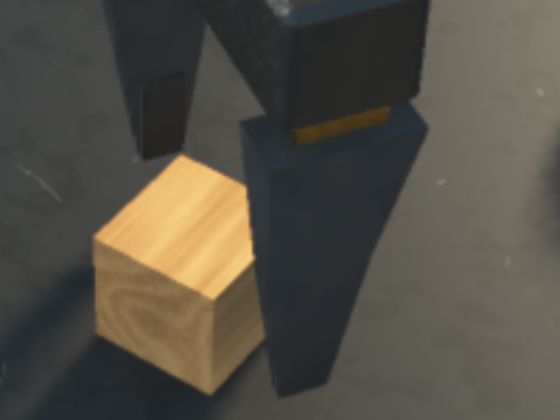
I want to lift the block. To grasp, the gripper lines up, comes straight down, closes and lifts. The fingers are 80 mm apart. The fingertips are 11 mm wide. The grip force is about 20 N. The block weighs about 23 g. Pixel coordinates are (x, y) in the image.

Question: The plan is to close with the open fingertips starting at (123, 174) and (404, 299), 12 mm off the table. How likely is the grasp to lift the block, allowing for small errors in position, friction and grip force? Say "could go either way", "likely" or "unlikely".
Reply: could go either way
